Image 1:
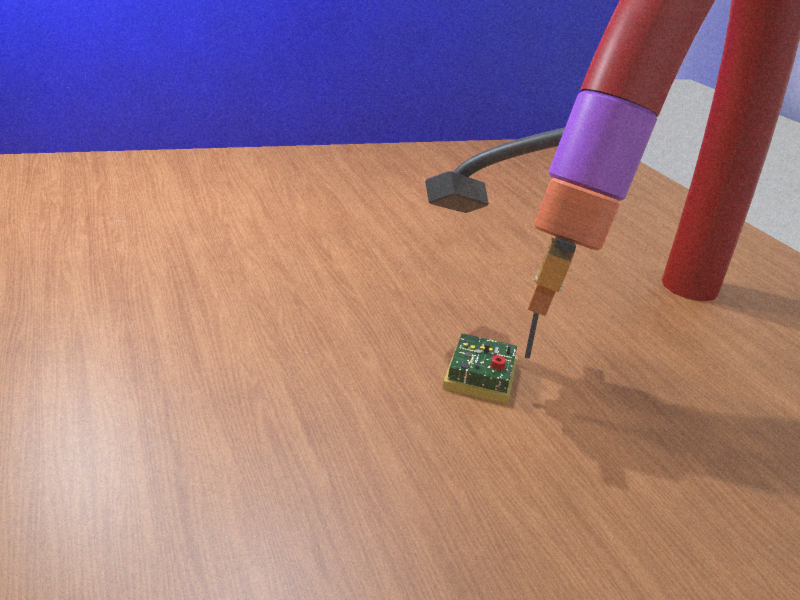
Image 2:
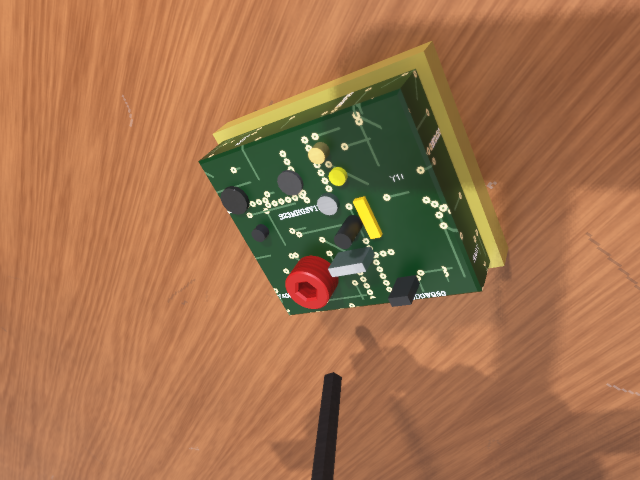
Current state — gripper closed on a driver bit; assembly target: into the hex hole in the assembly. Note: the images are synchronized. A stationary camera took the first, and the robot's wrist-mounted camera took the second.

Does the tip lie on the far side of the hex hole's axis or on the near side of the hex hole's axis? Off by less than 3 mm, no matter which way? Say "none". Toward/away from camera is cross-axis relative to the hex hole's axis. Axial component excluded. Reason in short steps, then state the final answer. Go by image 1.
Image 1: tip at (527, 357), hex hole at (498, 359)
Image 2: tip at (332, 379), hex hole at (306, 291)
Let g be the gap along the axis, d the offset away from image 1's camera, and s the offset to the right in image 1
s ≈ 23.4 mm
In image 1 it looks 6.3 mm out along the axis: 0.83 g + 0.55 d - 0.01 s = 6.3
In image 2 it looks 15.6 mm out along the axis: 0.73 g - 0.54 d + 0.41 s = 15.6
Solving: g = 8.0 mm, d = -0.3 mm
Final answer: none
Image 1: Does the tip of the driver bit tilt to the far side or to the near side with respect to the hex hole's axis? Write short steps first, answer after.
Tip at (527, 357)
30 mm back along its center line: (534, 324)
If it were straight, that would be at (534, 328)
The difference has a component of 6.0 px to the far side
At about 0.6 px/mm, that's 6.0 / 0.6 = 10.0 mm
Its tail end leans asin(10.0 / 30) = 19° that way, so its tip points to the near side
Final answer: near side
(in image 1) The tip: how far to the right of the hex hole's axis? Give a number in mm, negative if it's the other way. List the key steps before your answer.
Tip at (527, 357), hex hole at (498, 359)
Gap along the axis ≈ 8.0 mm
Pushed straight in, it lands at (525, 365)
Its miss has a component of 27.3 px right
Scale that way ≈ 1.16 px/mm
Offset = 27.3 / 1.16 = 23.5 mm
Final answer: +23.5
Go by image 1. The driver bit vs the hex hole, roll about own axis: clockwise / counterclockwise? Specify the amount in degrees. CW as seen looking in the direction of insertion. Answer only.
0°
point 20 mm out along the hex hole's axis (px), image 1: (502, 340)
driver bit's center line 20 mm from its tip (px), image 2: (326, 436)
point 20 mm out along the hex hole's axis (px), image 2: (272, 344)
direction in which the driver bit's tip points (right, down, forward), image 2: [0.09, -0.44, 0.89]
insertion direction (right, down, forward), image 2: [0.38, -0.55, 0.74]
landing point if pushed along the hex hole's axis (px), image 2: (343, 357)
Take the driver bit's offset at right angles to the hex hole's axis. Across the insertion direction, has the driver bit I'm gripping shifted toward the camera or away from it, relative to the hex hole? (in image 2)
It has shifted away from the camera.
